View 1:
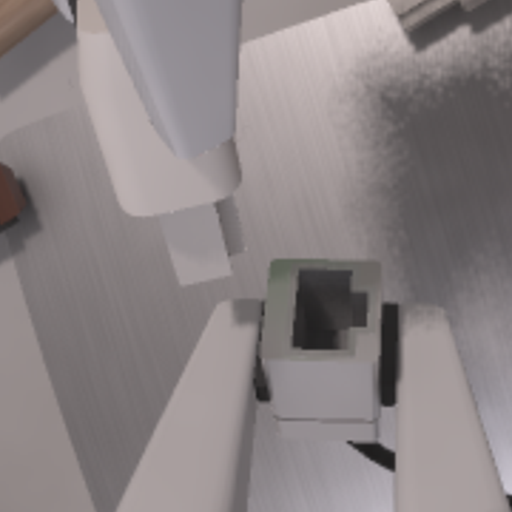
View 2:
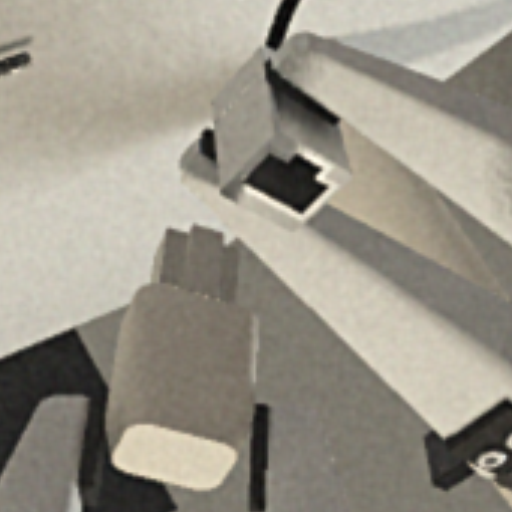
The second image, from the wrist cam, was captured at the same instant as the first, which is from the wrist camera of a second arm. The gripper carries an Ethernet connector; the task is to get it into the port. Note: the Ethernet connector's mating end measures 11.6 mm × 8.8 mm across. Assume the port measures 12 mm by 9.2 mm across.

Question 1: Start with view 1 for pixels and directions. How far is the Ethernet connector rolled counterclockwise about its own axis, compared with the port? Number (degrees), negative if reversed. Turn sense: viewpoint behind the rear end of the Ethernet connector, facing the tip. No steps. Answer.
16
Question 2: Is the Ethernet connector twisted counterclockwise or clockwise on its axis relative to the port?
Counterclockwise
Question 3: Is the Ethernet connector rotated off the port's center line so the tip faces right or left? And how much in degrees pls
Right, 2 degrees
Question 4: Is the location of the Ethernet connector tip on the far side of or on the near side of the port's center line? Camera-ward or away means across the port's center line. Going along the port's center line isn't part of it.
Far side
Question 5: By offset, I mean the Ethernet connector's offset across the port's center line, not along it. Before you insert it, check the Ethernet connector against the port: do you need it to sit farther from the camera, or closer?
Closer
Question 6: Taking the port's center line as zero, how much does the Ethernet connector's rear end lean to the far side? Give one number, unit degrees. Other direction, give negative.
7
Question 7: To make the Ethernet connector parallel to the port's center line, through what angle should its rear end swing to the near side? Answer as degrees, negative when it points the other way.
7
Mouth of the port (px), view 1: [322, 308]
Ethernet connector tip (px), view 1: [201, 248]
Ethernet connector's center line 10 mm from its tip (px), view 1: [185, 191]
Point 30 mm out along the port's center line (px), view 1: [306, 145]
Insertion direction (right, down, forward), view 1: [0.00, 0.61, 0.79]
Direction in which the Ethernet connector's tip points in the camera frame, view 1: [0.05, 0.70, 0.71]
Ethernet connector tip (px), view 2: [196, 251]
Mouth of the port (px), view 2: [286, 184]
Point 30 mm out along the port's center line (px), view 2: [312, 336]
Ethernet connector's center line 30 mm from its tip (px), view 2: [179, 407]
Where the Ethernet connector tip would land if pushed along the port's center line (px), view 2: [195, 232]
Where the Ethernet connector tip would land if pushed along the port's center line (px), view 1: [206, 268]
